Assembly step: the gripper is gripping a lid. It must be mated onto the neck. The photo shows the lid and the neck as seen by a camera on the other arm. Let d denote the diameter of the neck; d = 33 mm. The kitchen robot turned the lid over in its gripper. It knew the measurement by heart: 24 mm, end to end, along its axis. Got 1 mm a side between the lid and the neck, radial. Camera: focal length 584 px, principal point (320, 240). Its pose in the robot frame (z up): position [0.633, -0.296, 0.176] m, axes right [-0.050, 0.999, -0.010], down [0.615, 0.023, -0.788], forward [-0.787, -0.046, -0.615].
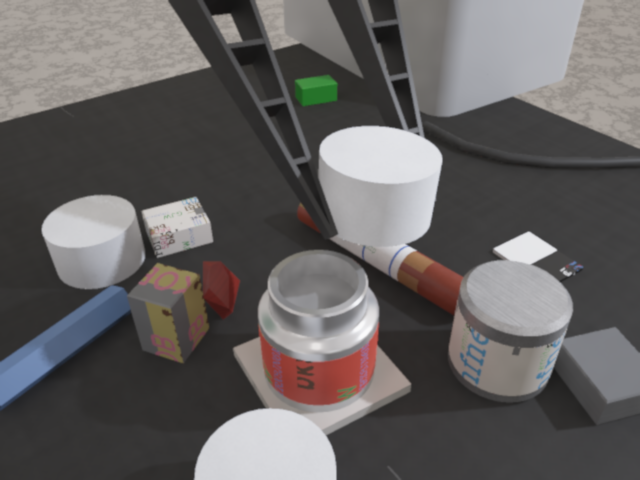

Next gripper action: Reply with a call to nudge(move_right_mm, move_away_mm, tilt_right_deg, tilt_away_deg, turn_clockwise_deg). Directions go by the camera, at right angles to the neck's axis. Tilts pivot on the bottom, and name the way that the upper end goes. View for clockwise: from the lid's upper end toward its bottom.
nudge(-18.2, -23.7, -3, -2, 0)
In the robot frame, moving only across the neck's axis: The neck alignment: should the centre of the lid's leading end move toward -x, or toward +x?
+x
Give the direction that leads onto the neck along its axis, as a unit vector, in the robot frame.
[0.00, 0.00, -1.00]
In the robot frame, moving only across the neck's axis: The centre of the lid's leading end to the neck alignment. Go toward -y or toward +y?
-y
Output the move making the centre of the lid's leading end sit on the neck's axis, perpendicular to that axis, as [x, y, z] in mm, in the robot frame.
[23.7, -18.2, 0.0]
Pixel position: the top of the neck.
(317, 280)
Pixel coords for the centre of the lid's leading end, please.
(373, 213)
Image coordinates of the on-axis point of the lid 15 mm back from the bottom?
(377, 176)
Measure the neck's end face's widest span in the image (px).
96
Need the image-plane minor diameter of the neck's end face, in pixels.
64
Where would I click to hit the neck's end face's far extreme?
(320, 250)
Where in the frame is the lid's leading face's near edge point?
(374, 247)
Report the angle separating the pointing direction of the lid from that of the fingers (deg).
47
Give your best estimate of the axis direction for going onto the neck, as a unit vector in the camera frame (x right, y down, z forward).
[0.01, 0.79, 0.62]
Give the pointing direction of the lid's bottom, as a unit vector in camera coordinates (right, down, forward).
[-0.05, 0.81, 0.58]
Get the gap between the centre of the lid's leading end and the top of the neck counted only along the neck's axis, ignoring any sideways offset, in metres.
0.0105
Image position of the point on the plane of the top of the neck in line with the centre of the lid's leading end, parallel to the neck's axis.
(371, 237)
